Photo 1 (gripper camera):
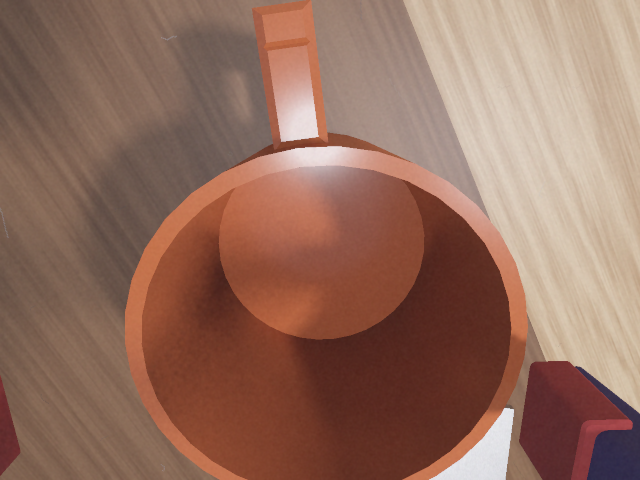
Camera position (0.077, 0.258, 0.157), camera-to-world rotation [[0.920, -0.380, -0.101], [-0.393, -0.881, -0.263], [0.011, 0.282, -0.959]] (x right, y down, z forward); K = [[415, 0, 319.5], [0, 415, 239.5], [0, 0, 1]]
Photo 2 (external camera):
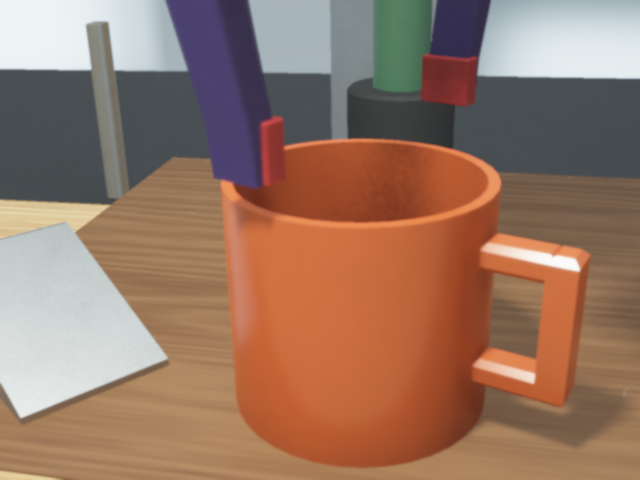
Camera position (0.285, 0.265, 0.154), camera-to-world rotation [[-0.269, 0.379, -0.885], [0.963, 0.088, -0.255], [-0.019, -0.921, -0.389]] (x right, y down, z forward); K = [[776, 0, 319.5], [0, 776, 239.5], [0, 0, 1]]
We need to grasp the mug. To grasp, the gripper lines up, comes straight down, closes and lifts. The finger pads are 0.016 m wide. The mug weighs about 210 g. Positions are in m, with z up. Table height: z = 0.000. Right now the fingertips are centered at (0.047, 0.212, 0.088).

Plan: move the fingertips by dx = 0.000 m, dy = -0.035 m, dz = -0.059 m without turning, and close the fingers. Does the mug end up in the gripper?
No

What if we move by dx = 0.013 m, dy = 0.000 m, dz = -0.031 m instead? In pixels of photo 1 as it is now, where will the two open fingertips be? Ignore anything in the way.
(136, 316) and (514, 310)

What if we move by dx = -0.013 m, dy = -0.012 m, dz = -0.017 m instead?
(45, 421) and (449, 414)
